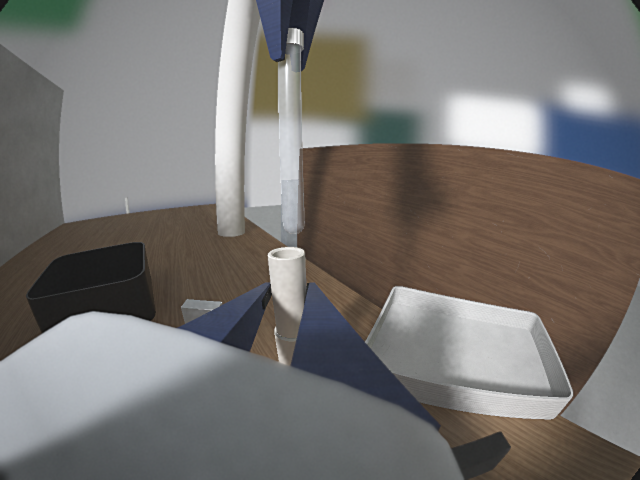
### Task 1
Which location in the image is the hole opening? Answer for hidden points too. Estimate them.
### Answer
(286, 252)

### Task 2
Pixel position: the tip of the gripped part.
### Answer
(294, 233)

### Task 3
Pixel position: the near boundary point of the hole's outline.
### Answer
(286, 257)

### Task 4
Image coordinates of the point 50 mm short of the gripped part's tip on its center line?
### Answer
(290, 130)

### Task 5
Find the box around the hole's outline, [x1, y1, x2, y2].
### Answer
[272, 248, 300, 257]

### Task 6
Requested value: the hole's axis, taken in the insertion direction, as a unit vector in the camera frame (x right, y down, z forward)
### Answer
[0.02, 0.96, 0.28]

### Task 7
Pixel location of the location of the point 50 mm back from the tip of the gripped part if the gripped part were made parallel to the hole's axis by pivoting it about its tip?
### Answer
(290, 130)

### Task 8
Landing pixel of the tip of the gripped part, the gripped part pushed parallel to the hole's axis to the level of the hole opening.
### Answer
(295, 252)
